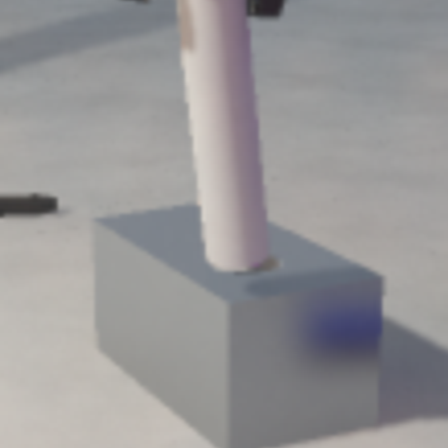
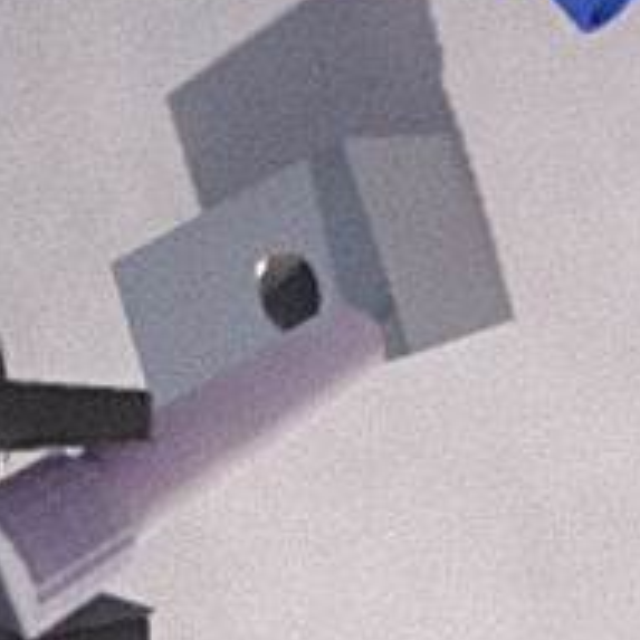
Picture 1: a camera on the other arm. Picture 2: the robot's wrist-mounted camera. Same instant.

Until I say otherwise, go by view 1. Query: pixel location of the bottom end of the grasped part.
(238, 257)
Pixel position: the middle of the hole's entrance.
(247, 261)
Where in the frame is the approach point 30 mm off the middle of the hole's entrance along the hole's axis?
(248, 130)
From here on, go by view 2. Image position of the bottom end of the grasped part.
(351, 342)
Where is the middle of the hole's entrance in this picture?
(287, 292)
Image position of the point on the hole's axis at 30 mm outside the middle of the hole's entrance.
(159, 320)
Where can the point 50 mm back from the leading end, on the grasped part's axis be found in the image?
(147, 474)
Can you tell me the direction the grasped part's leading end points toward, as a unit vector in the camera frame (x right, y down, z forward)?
[0.69, -0.33, 0.65]
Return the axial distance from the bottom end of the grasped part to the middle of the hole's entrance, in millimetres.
7.9 mm
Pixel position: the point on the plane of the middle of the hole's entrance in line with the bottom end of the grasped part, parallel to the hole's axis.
(380, 334)
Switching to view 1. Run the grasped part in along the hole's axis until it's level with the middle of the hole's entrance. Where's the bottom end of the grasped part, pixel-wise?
(238, 293)
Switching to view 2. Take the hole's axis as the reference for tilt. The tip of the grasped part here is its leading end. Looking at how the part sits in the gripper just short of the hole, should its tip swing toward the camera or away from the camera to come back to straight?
Its tip should swing 7° toward the camera.
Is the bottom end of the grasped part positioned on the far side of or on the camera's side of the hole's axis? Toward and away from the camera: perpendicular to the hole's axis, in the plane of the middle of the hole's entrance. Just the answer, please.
camera's side
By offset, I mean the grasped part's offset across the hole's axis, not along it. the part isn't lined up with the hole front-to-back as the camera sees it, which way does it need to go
back, away from the camera
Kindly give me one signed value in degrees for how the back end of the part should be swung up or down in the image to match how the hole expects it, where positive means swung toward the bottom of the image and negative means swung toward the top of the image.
-9°
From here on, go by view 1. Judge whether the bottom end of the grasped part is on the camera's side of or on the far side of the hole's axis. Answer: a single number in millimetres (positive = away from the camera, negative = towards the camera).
-21.6
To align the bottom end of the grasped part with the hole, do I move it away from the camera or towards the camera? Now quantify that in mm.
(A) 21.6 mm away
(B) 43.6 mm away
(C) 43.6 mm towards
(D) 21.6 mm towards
A
